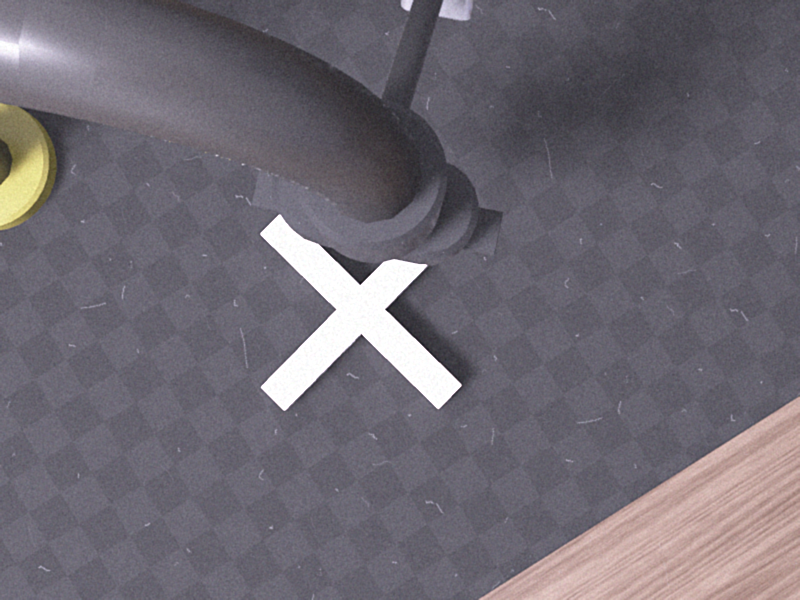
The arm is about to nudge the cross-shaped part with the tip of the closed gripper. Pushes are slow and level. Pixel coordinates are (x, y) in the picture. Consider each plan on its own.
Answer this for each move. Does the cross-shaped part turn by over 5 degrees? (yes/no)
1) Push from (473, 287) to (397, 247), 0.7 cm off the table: yes
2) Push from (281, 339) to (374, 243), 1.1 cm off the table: yes
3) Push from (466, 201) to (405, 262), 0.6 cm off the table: no
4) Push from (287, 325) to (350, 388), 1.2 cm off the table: yes
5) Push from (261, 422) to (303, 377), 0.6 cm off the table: no
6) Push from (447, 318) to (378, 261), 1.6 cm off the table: yes
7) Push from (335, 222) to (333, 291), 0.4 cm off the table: yes
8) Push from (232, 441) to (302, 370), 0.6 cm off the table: no
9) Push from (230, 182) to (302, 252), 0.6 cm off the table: no
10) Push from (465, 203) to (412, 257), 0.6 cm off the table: no
